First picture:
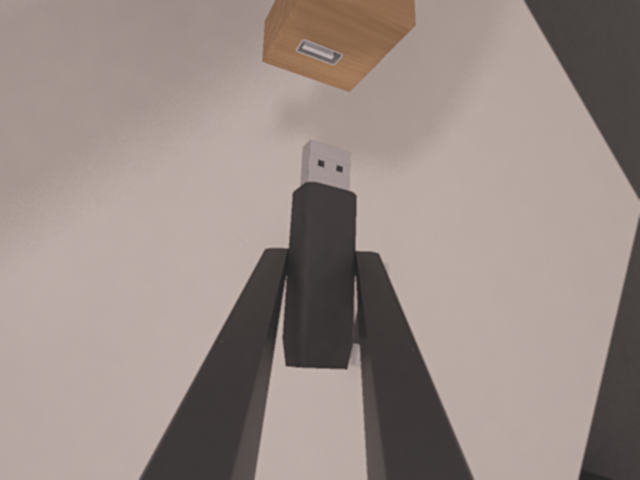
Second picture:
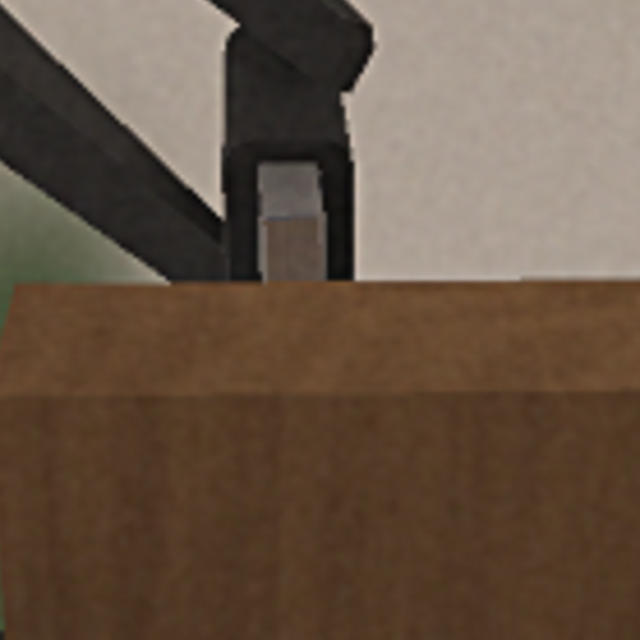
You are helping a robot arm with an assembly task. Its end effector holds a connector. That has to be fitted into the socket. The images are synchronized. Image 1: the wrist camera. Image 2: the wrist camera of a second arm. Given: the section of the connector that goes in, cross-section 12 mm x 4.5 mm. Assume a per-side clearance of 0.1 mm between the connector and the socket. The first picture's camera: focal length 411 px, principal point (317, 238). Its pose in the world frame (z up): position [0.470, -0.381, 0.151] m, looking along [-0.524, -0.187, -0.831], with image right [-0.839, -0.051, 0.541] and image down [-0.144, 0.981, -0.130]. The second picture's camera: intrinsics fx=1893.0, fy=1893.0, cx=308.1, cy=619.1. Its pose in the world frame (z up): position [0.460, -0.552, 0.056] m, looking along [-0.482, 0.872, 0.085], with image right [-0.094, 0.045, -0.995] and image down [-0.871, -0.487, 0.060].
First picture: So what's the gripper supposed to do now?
Shift the connector 2.5 mm left and 4.1 mm to the far side. Then slide it straight in.

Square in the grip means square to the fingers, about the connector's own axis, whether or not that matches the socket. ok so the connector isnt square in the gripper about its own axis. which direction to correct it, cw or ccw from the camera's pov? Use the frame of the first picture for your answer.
ccw

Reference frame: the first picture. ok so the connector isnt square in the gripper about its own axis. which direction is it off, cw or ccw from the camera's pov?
cw
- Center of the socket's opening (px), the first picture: (319, 52)
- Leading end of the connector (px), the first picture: (326, 149)
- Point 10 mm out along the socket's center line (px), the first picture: (318, 82)
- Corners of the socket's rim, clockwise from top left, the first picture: (303, 39), (342, 54), (333, 64), (296, 50)
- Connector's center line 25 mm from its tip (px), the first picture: (322, 242)
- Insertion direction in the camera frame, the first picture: [0.02, -0.96, 0.27]
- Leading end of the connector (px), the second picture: (293, 297)
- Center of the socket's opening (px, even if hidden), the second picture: (397, 493)
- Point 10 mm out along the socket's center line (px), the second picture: (384, 421)
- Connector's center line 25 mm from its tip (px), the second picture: (286, 183)
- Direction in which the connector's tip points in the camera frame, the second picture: [0.03, 0.52, -0.85]
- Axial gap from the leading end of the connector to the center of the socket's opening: 32.7 mm
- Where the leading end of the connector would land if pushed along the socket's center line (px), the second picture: (312, 500)
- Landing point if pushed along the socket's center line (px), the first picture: (328, 42)
